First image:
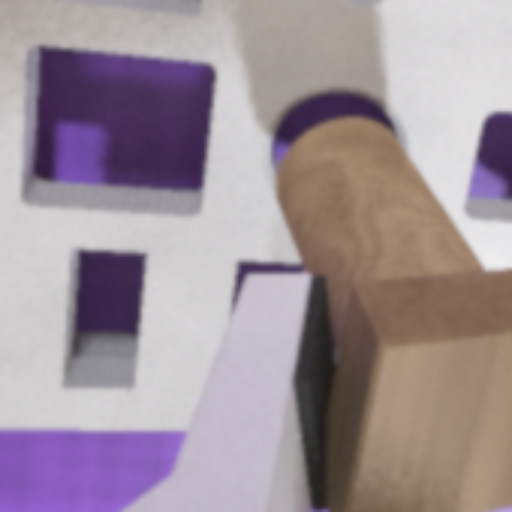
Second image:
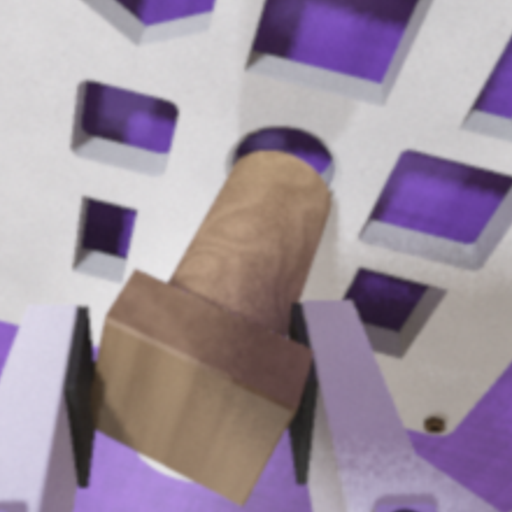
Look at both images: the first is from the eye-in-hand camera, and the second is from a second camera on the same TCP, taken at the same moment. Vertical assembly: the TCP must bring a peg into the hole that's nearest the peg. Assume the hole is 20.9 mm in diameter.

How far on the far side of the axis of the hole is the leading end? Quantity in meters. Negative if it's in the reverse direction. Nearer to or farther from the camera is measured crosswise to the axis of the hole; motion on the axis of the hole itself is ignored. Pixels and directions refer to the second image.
0.000
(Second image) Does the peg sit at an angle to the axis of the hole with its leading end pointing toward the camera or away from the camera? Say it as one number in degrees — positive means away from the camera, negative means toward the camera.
4
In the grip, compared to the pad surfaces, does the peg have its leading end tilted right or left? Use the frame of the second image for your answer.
Right
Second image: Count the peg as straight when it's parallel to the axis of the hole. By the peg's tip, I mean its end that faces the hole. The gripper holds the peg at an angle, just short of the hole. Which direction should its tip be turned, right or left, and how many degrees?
Left, 12 degrees
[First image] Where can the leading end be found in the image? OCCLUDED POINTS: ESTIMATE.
[338, 170]
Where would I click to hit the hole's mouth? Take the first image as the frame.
[336, 153]
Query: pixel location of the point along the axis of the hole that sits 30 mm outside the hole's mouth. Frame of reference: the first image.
[349, 262]
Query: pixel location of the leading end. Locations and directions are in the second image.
[280, 190]
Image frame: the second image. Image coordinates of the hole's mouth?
[282, 171]
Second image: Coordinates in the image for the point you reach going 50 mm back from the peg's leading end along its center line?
[186, 398]
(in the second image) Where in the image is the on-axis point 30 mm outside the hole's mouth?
[272, 287]
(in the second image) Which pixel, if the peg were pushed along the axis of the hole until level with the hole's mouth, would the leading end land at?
[282, 171]
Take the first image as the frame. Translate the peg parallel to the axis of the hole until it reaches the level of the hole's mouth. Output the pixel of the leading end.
[336, 154]
